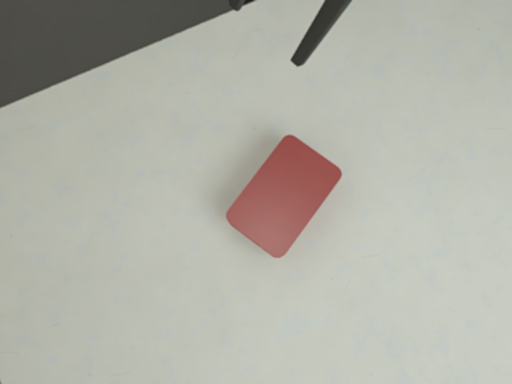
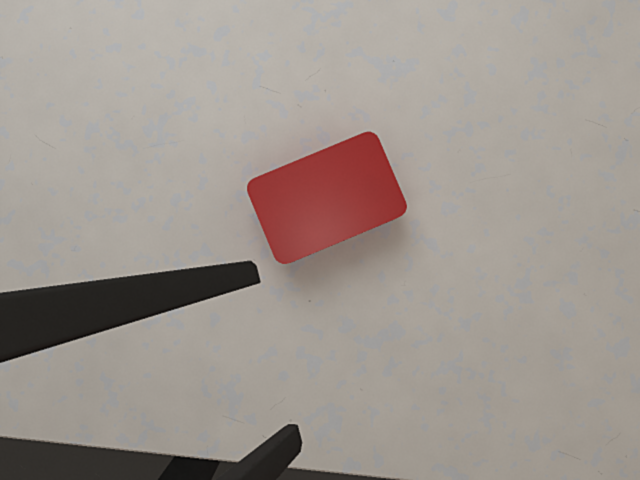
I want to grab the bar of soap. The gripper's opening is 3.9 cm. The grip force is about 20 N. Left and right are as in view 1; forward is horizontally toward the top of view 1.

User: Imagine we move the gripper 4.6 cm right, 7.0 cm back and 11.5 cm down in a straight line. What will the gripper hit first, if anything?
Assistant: Nothing
